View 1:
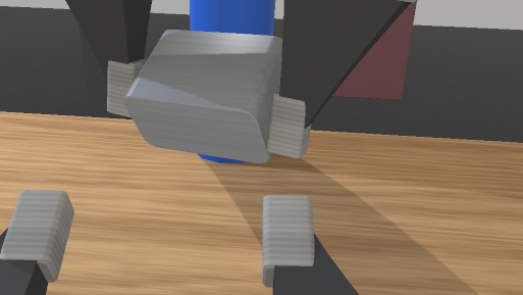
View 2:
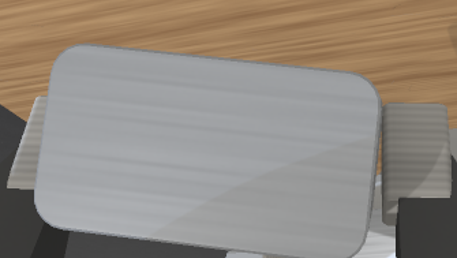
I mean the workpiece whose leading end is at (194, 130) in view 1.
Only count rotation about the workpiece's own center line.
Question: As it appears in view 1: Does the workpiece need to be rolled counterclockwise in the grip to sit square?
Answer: No
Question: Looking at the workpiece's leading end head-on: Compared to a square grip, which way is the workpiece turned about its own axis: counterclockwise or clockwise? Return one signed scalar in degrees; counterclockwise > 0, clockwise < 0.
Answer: 5
